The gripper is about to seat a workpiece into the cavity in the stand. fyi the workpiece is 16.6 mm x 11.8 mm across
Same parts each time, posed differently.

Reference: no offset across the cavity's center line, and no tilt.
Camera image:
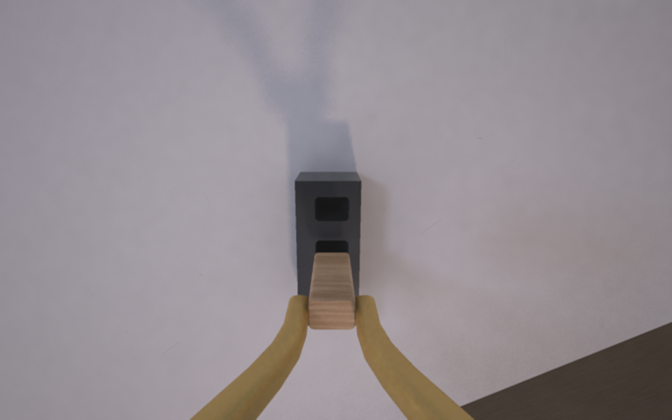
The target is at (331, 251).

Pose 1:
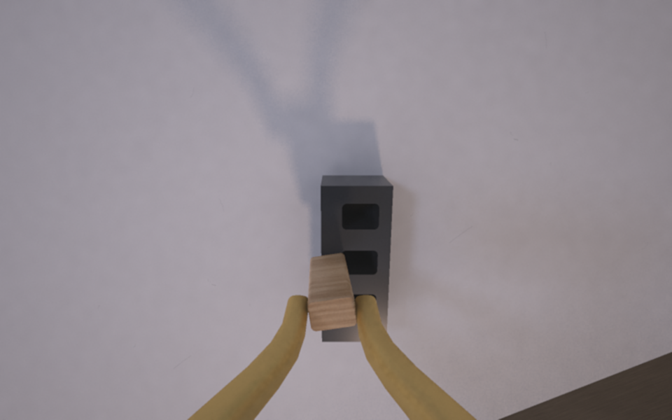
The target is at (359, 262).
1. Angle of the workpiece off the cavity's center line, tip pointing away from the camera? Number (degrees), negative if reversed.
2

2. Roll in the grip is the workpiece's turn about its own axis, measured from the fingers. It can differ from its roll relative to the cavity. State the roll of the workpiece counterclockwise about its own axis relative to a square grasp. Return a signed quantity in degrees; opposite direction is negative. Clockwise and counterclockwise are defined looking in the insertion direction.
8
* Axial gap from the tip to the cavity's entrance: 1.5 mm

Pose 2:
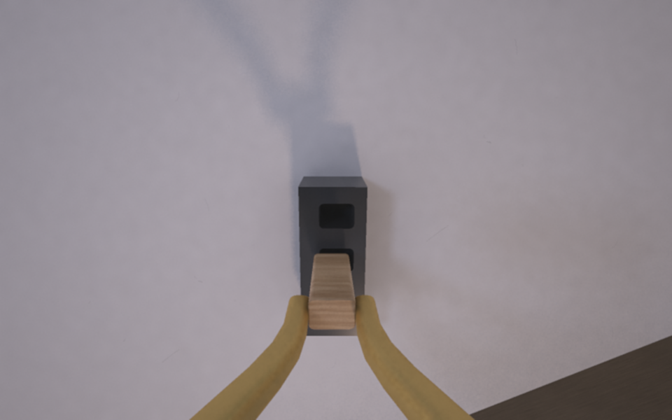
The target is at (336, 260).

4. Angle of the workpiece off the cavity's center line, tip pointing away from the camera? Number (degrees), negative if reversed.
1

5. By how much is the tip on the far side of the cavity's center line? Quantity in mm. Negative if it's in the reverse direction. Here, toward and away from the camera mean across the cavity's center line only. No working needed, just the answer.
-1.3

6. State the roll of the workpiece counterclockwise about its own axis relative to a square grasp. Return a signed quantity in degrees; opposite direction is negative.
0
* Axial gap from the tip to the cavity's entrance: 9.1 mm

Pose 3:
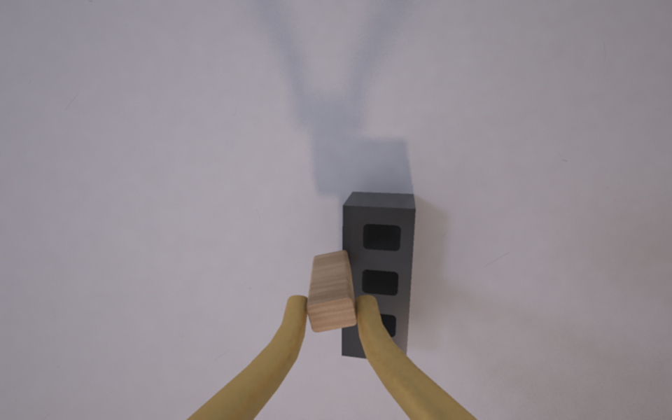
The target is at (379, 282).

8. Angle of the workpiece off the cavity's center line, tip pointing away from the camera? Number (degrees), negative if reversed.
3

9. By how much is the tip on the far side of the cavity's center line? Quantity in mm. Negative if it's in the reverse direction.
-3.2

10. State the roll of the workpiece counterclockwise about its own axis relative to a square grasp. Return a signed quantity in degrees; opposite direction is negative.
12
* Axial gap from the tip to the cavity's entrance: 3.6 mm

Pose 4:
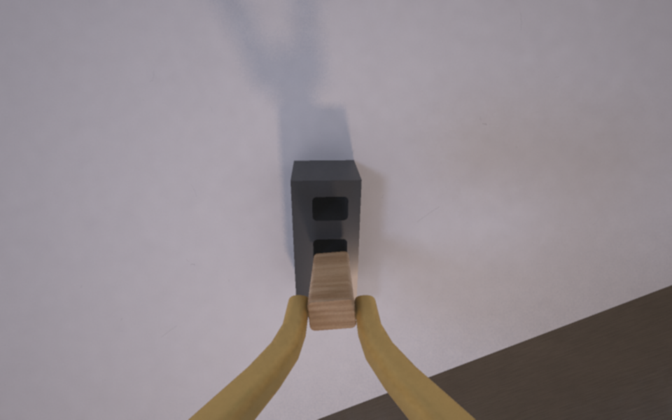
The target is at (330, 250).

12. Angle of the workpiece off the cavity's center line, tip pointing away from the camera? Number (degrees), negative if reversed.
11

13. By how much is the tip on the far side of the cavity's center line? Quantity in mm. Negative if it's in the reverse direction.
0.3

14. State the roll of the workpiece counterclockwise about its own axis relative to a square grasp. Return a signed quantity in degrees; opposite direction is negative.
5
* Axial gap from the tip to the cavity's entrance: 12.4 mm
